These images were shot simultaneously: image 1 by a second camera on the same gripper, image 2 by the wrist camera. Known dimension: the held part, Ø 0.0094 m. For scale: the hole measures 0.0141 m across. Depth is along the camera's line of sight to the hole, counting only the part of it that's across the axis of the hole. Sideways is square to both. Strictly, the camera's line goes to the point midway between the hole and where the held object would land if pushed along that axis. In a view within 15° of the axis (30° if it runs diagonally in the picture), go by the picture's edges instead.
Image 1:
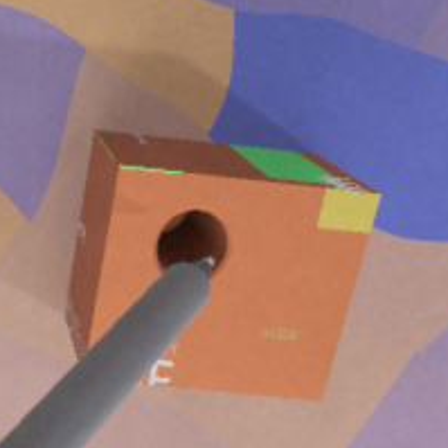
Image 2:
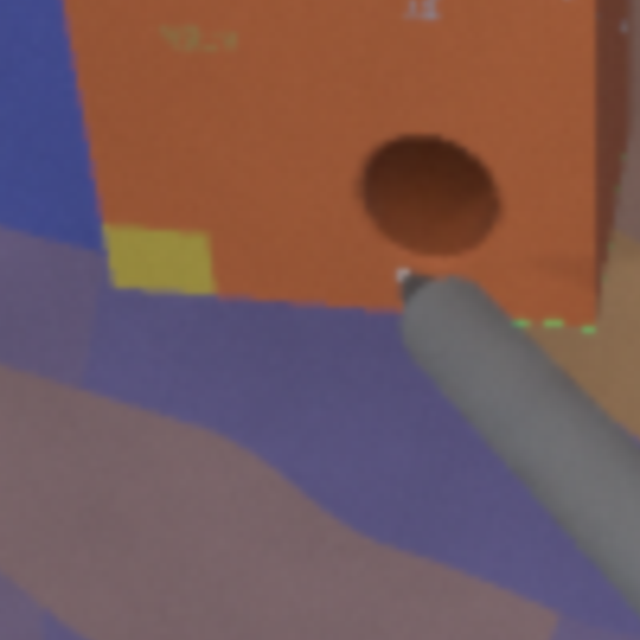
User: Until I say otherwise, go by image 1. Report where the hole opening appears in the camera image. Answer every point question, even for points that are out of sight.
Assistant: [192, 246]
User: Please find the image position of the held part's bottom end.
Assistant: [210, 260]
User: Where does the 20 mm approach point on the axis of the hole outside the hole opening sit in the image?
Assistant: [213, 274]
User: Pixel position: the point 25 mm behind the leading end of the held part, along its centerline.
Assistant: [162, 312]
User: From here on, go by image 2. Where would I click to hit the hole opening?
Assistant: [428, 202]
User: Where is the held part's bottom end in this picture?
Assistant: [401, 274]
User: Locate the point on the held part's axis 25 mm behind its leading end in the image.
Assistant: [490, 368]
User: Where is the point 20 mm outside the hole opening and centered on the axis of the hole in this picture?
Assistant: [396, 307]
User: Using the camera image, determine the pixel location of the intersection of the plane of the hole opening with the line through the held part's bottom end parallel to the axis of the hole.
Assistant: [422, 208]
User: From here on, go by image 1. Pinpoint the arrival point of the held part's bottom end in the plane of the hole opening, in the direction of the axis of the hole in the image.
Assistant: [197, 243]
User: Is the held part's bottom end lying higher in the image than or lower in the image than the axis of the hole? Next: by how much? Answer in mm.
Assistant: 0.7 mm higher
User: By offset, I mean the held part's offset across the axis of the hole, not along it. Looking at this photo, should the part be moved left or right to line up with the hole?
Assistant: It should be moved left.
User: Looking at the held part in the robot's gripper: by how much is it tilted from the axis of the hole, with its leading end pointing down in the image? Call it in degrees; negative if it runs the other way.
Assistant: -8
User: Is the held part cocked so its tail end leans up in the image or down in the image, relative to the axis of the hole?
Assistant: Down
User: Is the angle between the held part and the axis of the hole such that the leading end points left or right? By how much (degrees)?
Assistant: 29° right
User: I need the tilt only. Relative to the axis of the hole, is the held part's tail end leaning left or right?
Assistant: Left
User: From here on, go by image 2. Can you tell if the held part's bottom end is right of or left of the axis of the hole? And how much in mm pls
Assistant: 0.5 mm left
